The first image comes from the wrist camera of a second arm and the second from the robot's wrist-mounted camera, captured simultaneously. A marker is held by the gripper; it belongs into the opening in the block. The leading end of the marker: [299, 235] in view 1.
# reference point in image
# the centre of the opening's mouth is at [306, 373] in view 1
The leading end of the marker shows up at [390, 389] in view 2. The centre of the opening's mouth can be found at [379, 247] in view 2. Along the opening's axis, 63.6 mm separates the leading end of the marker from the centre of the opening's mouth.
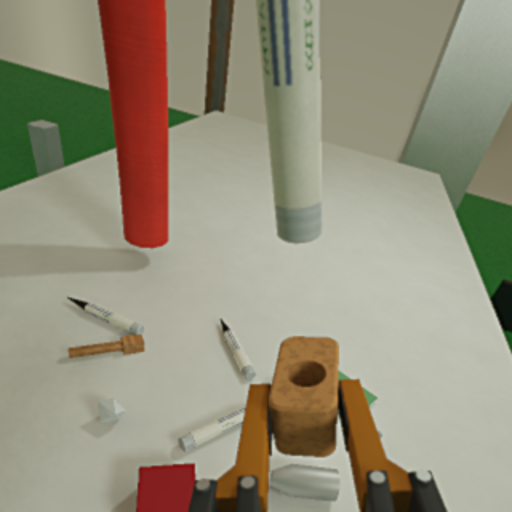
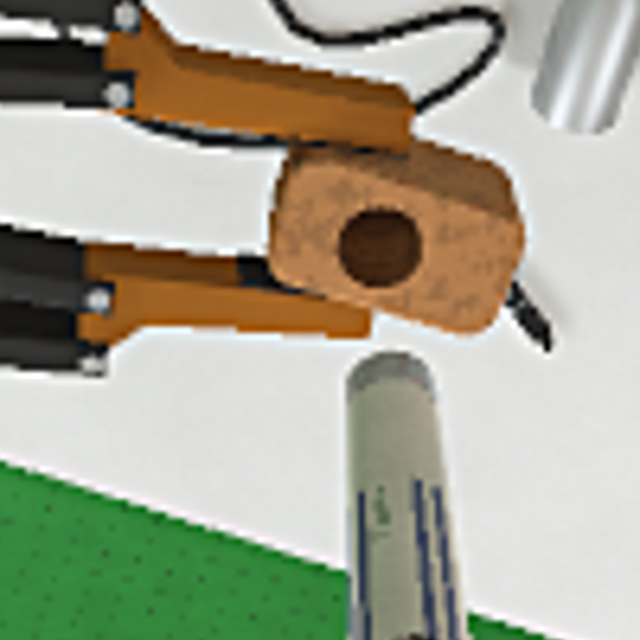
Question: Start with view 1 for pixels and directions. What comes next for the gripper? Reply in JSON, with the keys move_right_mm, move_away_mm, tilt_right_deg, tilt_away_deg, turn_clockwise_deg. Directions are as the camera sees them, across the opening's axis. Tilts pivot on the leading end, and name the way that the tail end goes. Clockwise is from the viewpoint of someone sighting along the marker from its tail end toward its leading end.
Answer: {"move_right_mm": 0.0, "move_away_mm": 0.0, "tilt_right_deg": 0, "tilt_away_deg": 0, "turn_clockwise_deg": 0}
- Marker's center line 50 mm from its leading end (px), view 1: [289, 46]
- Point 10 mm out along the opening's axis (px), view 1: [305, 356]
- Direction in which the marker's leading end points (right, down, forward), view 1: [0.08, 0.77, 0.64]
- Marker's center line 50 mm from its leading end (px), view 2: [402, 551]
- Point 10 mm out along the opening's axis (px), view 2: [381, 266]
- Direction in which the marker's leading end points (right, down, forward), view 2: [-0.02, -0.53, 0.85]
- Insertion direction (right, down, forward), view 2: [-0.02, -0.53, 0.85]
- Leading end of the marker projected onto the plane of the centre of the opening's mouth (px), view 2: [379, 247]
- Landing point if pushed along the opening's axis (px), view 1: [306, 373]
